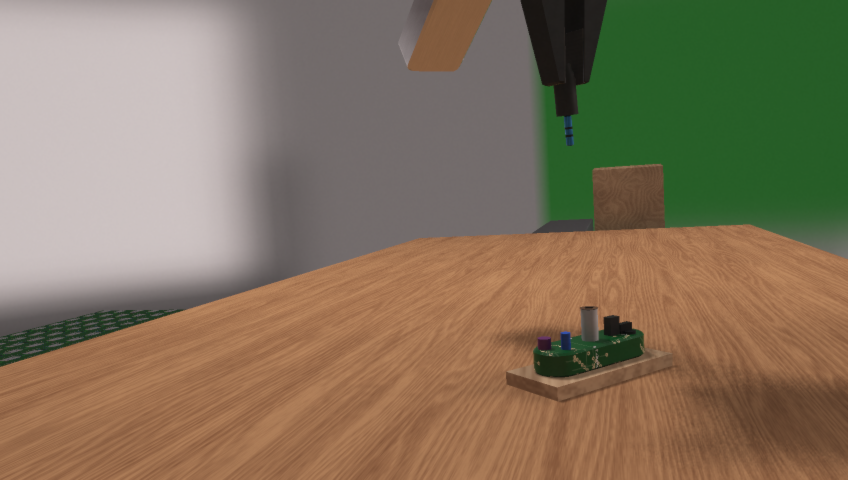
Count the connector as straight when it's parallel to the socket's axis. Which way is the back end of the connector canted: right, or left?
It's canted left.

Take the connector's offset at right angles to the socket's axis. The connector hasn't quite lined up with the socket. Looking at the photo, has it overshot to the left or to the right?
It has overshot to the left.

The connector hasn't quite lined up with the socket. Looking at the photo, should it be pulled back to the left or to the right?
It should be pulled back to the right.
